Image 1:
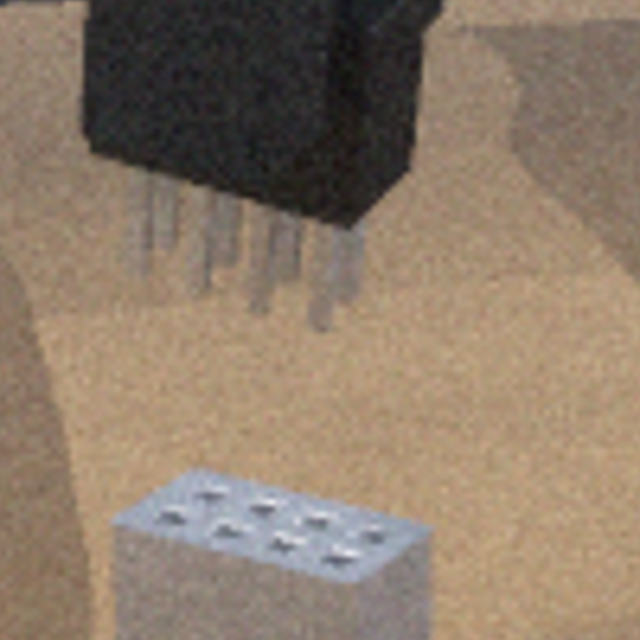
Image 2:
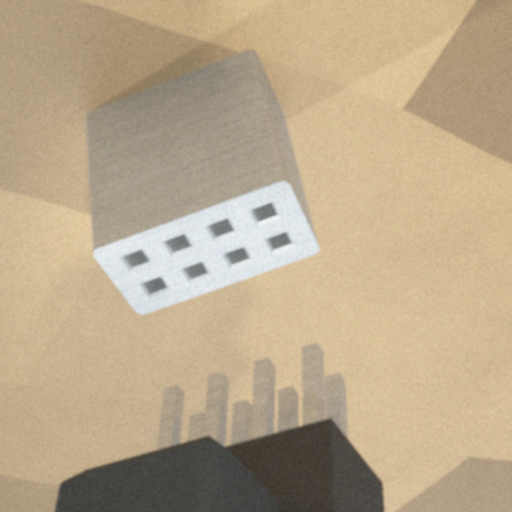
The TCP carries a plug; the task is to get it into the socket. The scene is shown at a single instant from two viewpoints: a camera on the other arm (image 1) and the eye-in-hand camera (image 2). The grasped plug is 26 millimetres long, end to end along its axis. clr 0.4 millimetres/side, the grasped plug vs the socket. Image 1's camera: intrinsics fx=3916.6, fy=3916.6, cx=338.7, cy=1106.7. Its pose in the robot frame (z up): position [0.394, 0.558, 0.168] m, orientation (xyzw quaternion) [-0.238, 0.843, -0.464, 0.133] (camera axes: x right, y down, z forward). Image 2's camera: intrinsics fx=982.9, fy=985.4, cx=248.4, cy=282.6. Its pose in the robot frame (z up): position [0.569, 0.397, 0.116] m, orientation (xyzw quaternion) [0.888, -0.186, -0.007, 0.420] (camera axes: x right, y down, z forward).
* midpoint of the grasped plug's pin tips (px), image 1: (241,286)
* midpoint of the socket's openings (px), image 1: (271,524)
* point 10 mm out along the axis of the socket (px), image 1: (269,404)
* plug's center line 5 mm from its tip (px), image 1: (246,227)
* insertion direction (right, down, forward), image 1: [0.00, 0.85, 0.53]
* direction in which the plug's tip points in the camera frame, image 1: [-0.08, 0.75, 0.66]
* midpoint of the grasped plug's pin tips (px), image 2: (253,384)
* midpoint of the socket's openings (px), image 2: (208,251)
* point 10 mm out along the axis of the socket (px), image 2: (219,321)
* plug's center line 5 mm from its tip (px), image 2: (252,427)
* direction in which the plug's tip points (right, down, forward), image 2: [0.03, -0.74, 0.68]
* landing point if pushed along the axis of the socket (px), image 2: (228,244)
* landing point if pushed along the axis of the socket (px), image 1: (245,517)
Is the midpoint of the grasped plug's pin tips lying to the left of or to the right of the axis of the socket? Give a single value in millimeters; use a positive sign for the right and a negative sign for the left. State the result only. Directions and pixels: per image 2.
2
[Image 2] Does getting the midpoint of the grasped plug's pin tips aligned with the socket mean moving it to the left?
yes
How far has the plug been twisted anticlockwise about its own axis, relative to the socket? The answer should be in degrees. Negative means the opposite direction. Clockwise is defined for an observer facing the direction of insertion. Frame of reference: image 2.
8
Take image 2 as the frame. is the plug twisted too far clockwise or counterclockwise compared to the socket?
counterclockwise
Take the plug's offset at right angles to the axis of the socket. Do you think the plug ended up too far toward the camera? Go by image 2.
Yes
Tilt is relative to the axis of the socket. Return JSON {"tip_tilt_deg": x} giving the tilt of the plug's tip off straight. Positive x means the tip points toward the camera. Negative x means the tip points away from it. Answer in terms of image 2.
{"tip_tilt_deg": -3}
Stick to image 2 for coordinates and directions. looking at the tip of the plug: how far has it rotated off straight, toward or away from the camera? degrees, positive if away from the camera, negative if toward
+3°
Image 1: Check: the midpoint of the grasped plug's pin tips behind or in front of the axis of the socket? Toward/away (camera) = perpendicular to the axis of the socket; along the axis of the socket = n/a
behind
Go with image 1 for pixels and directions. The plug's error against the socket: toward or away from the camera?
Away
